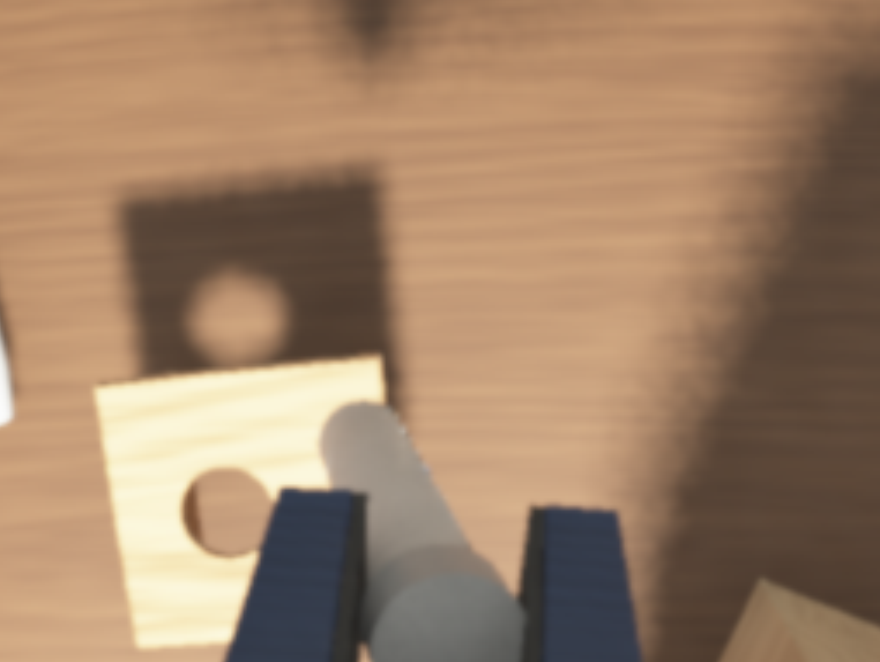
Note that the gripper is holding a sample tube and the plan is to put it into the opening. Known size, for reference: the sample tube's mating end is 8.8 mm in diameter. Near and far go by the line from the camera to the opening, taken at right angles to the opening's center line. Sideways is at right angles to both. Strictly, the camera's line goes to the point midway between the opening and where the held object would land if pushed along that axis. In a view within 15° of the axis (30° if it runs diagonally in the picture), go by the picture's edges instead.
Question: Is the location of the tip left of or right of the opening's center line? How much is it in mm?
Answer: 9.5 mm right
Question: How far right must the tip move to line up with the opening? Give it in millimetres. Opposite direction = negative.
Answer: -9.5
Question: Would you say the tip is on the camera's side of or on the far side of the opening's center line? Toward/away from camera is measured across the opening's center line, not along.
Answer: camera's side
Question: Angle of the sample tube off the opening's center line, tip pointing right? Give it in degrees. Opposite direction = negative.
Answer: -10
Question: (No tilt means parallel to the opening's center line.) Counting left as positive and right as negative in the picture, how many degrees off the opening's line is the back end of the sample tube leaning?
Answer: -10°
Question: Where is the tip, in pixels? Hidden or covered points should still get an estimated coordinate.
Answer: (360, 439)
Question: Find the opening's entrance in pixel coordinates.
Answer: (227, 512)
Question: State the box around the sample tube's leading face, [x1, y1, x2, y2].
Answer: [321, 401, 399, 477]
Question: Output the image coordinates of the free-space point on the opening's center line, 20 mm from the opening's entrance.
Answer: (194, 567)
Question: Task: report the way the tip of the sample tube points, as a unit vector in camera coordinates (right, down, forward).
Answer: [-0.15, -0.40, 0.90]
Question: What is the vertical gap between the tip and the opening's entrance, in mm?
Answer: 20.5
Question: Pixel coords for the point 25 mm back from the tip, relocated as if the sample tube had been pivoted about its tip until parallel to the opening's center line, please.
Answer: (336, 511)
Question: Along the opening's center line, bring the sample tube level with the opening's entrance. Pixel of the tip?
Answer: (375, 397)
